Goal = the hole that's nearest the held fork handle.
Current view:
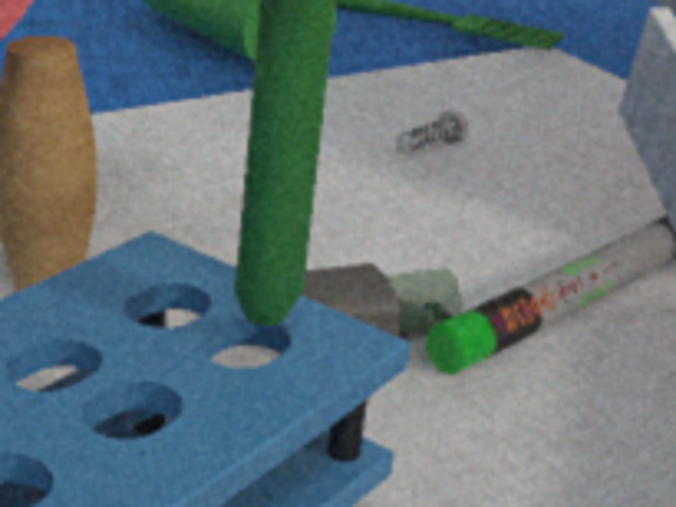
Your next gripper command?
Swing the held fork handle's top 2° left and 3° toward the camera, pivoting on its bottom. Twist it 2° clockwise, as seen from its top. Move the held fork handle 2.5 mm left and 1.6 mm away from the camera. Then guide it straight in.

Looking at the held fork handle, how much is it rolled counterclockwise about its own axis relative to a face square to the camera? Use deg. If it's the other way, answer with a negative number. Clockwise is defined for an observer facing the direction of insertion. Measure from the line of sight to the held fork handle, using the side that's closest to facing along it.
-34

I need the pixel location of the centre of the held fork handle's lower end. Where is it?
x=266, y=316

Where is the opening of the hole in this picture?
x=246, y=342

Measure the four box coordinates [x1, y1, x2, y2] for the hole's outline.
[200, 318, 291, 367]

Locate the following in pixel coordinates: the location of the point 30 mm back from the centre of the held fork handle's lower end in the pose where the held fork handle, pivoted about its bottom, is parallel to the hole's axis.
x=278, y=107

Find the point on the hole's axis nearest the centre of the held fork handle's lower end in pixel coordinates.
x=247, y=309

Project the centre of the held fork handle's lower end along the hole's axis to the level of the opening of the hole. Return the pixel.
x=263, y=349
